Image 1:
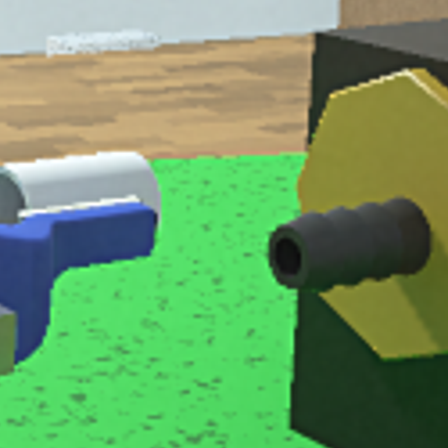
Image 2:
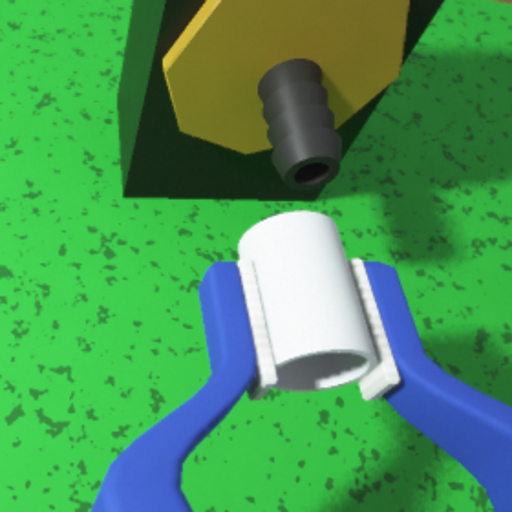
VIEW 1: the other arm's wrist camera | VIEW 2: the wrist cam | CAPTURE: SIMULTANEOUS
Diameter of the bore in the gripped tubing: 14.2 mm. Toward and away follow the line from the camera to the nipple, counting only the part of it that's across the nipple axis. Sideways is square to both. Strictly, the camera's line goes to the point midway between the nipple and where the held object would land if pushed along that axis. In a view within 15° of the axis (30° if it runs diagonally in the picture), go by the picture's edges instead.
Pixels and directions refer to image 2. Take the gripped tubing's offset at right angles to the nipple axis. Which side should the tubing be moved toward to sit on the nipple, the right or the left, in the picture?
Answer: right
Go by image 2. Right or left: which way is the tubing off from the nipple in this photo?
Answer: It's off to the left.
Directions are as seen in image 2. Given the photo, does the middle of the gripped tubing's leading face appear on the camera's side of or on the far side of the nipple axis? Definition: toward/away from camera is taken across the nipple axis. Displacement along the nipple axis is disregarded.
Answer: Camera's side
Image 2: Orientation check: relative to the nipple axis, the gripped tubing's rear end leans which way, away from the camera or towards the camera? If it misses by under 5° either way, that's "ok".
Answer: ok
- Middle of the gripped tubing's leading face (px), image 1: [132, 200]
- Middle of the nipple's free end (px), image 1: [287, 257]
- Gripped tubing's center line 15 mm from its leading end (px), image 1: [58, 210]
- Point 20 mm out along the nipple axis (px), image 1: [193, 274]
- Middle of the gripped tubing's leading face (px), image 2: [286, 239]
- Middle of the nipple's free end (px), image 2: [311, 174]
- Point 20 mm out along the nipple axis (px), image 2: [331, 254]
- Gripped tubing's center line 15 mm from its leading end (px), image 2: [304, 313]
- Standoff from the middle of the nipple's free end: 23.5 mm
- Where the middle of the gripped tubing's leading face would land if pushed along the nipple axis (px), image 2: [265, 139]
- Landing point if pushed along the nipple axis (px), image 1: [241, 183]
